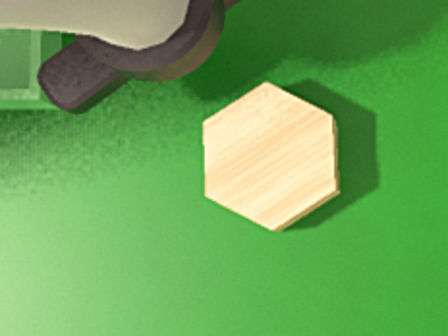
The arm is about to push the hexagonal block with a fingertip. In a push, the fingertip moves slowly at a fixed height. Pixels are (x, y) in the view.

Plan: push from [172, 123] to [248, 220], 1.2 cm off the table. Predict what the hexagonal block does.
It slides, and turns counterclockwise by about 30° (seen from above).
